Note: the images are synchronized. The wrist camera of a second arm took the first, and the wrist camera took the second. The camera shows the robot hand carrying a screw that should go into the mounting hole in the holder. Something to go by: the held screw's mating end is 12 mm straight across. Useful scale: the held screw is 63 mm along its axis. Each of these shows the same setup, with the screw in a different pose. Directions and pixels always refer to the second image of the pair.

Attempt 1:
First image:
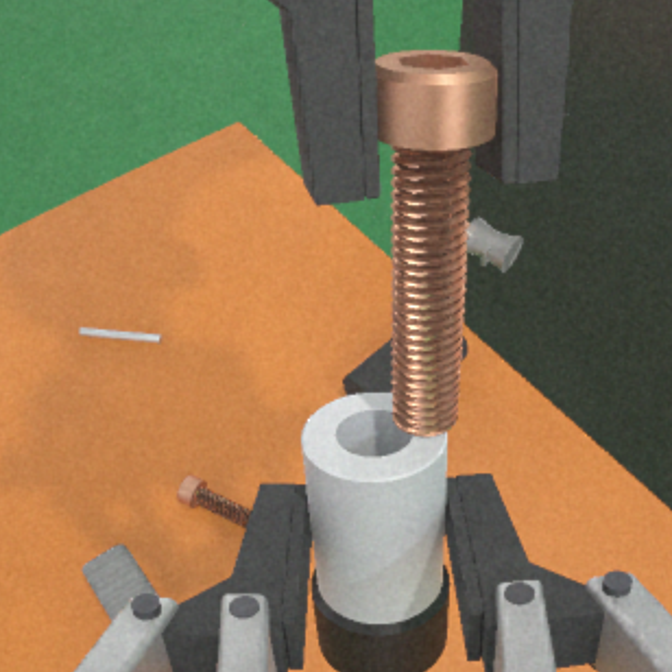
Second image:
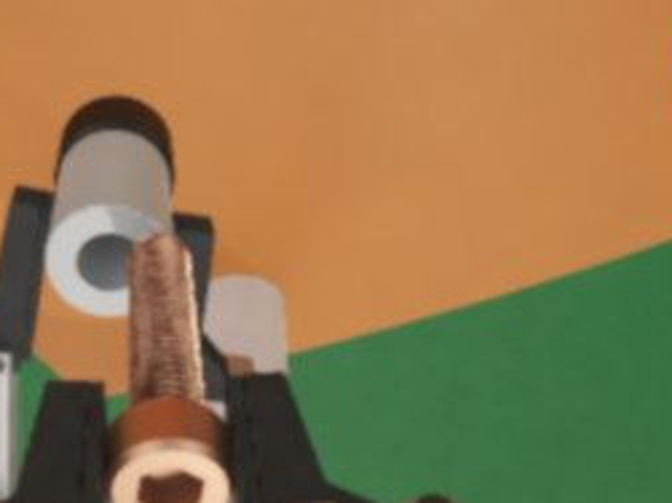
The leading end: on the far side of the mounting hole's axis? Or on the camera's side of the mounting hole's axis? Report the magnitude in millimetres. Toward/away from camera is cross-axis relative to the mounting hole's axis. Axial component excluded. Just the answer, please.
Camera's side, 1.7 mm
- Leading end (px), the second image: (158, 257)
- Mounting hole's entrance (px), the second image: (109, 263)

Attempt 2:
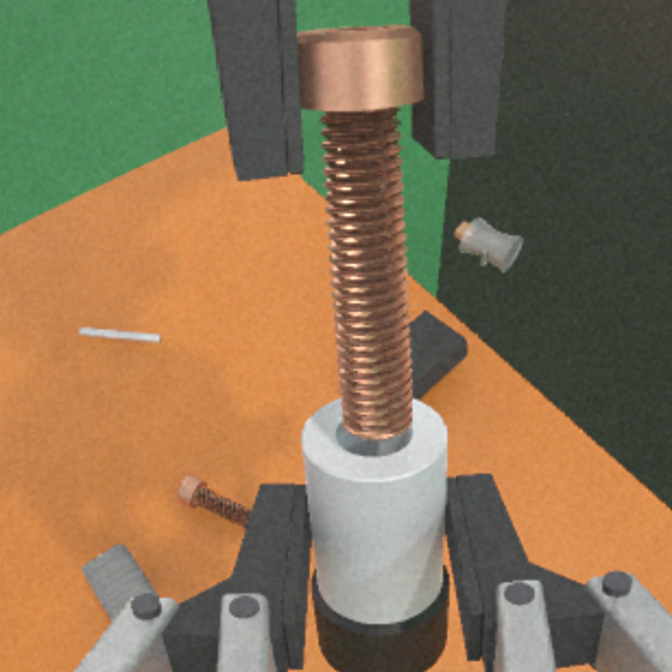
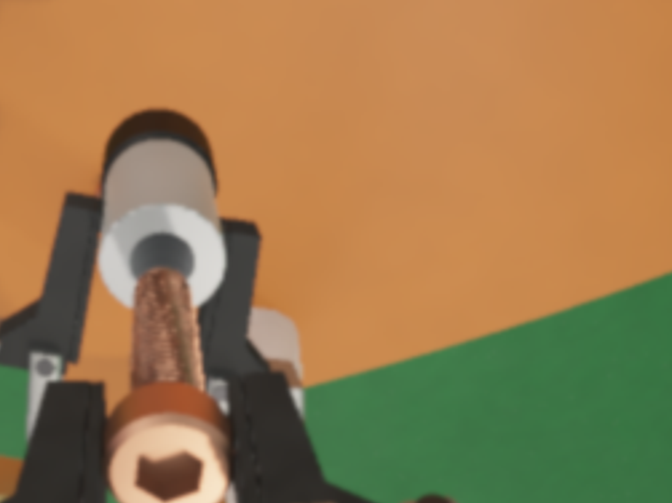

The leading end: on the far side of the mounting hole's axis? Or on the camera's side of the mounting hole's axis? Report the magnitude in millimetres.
Far side, 4.3 mm
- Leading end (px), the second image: (162, 293)
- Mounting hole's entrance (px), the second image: (162, 262)

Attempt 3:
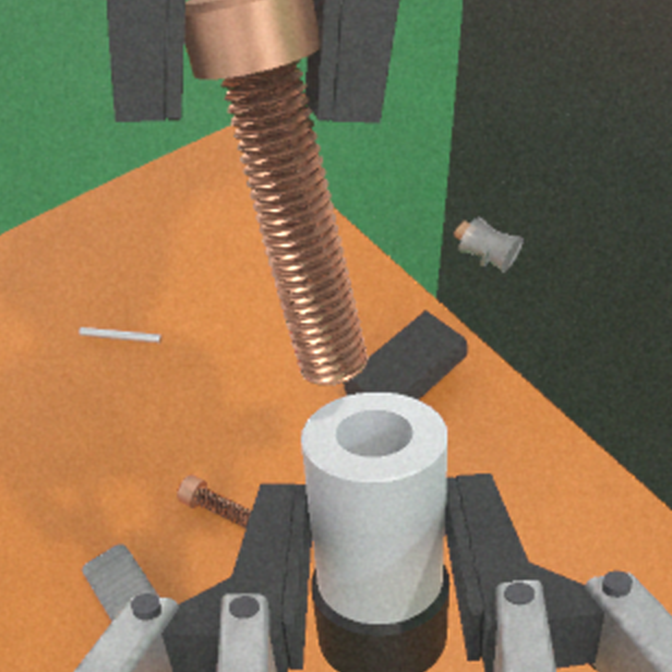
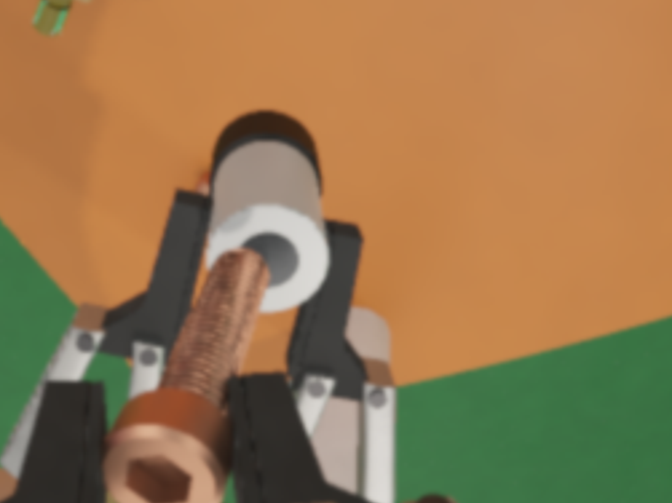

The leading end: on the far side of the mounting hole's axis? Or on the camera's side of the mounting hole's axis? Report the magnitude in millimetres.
Camera's side, 3.8 mm
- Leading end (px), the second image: (240, 273)
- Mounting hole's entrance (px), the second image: (267, 260)

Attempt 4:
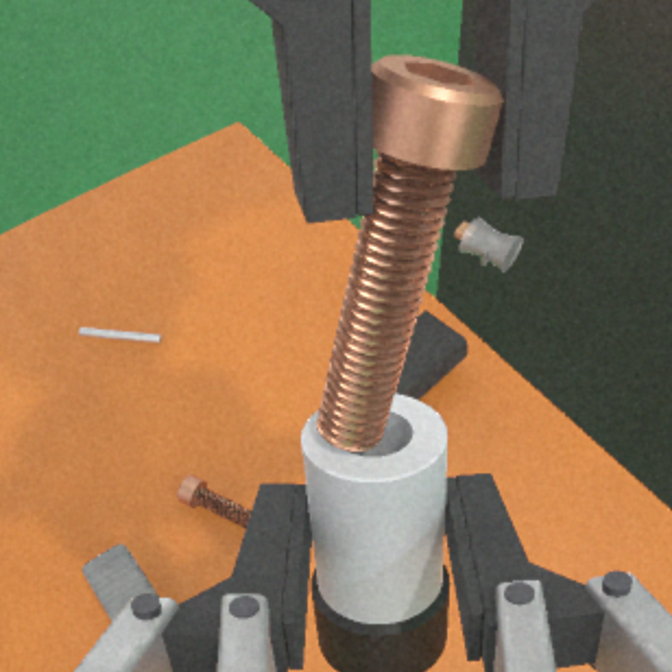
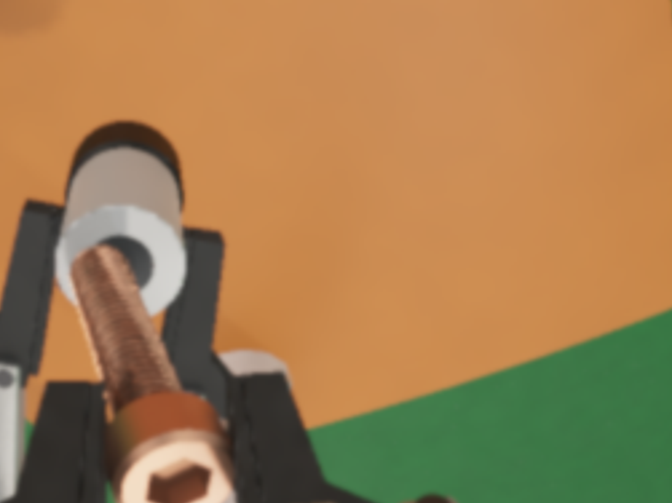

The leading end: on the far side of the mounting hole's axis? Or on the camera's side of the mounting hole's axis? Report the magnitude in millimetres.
Far side, 0.6 mm
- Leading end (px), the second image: (98, 270)
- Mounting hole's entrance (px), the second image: (120, 266)
